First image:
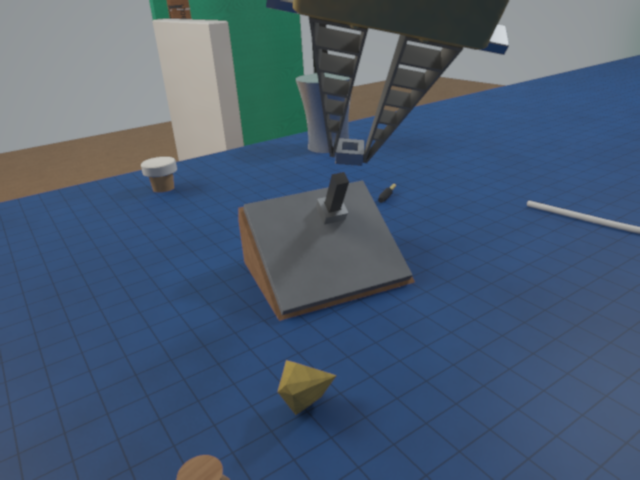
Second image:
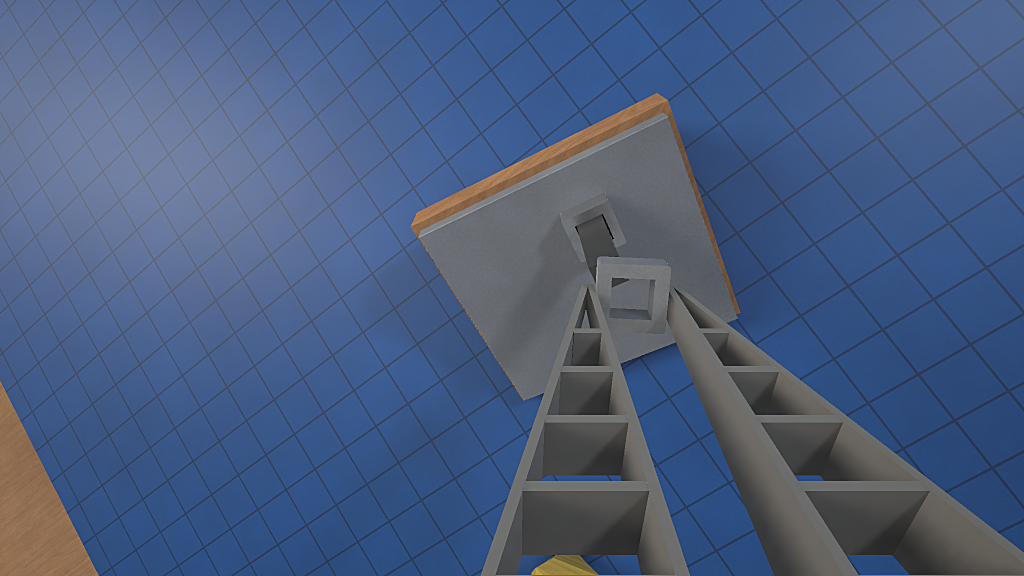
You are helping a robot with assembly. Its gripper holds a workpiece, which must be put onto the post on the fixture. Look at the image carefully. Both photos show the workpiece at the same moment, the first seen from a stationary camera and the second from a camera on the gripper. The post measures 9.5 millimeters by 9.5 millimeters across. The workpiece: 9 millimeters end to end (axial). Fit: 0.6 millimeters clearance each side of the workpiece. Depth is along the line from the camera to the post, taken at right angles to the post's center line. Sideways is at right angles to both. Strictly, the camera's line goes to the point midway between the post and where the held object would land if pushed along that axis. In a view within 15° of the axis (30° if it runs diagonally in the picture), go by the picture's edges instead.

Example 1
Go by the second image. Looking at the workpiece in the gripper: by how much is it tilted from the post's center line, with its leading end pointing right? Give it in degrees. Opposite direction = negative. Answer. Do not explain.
1.2
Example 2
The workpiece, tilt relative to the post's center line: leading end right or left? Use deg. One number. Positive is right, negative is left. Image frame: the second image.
1.2
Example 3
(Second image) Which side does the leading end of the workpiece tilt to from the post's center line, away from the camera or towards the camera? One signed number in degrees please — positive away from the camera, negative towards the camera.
16.2
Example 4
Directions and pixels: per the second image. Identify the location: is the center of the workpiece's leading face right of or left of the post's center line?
right
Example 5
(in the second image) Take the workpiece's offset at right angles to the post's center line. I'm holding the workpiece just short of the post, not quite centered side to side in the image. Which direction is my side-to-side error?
Rightward.
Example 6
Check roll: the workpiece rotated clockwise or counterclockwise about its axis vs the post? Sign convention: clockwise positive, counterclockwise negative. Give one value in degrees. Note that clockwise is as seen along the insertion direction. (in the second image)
26.8
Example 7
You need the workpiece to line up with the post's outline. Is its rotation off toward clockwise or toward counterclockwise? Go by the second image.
It's off toward clockwise.
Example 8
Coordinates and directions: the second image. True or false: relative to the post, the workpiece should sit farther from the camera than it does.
True
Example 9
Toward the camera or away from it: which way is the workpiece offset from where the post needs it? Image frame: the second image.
Toward
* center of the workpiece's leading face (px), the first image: [349, 158]
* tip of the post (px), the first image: [340, 178]
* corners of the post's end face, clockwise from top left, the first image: [331, 174], [344, 171], [349, 182], [336, 184]
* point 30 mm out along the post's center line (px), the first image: [349, 147]
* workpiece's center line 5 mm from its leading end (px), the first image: [349, 151]
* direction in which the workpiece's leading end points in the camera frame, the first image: [-0.04, 0.75, 0.66]
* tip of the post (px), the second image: [608, 274]
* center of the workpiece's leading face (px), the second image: [628, 289]
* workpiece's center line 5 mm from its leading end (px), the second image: [630, 294]
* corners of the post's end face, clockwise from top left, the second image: [588, 268], [617, 255], [629, 280], [600, 292]
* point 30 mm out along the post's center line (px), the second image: [628, 330]
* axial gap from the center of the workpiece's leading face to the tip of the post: 17 mm
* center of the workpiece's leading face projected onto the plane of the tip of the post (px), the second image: [617, 262]
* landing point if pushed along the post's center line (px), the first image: [344, 174]
